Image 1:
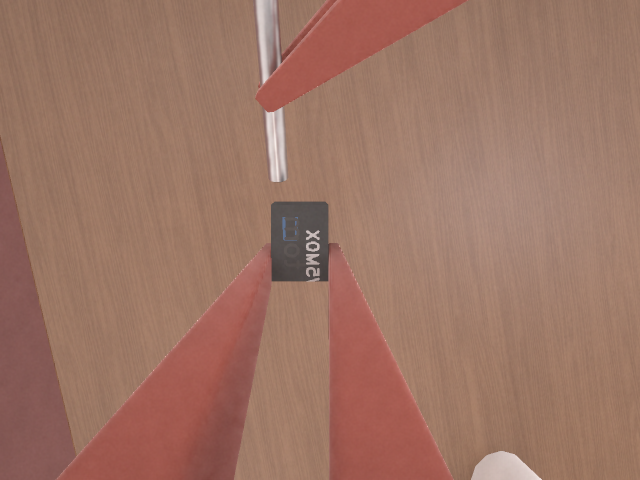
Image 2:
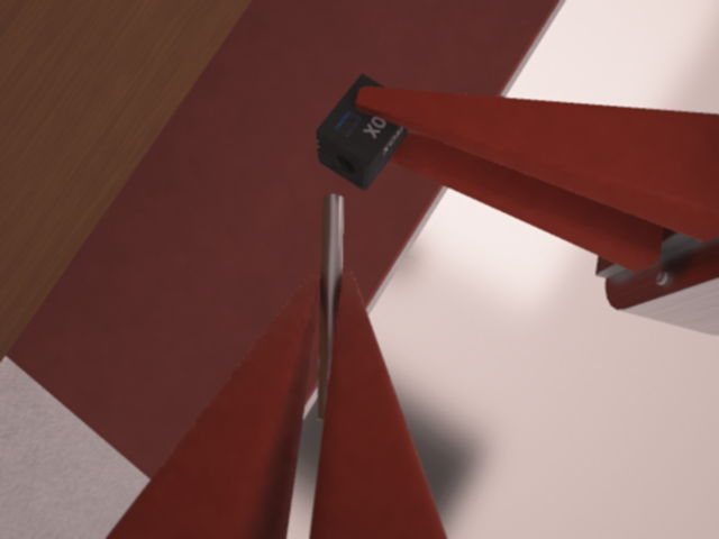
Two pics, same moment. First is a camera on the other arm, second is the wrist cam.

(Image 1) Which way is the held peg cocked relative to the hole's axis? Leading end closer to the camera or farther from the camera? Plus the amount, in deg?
farther, 34 degrees

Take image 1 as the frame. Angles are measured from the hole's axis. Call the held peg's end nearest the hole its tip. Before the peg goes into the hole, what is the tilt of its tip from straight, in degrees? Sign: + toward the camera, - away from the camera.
-34°

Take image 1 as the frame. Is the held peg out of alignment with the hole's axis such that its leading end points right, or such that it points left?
right

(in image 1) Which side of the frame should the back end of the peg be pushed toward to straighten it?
Right

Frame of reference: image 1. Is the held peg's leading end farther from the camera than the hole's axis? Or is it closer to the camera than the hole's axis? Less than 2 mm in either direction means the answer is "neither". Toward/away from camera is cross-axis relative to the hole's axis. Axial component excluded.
neither
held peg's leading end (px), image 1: (278, 178)
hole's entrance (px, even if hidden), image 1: (305, 202)
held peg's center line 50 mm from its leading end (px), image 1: (267, 30)
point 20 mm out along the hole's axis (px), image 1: (305, 147)
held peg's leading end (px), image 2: (333, 197)
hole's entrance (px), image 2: (343, 164)
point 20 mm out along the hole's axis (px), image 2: (309, 209)
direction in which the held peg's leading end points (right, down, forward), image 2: [0.00, -0.96, 0.27]
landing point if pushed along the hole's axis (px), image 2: (346, 179)
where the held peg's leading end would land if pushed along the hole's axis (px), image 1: (278, 202)

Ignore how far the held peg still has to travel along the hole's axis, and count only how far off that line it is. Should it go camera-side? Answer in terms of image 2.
Yes.

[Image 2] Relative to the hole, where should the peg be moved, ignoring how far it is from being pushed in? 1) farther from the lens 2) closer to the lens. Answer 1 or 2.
2
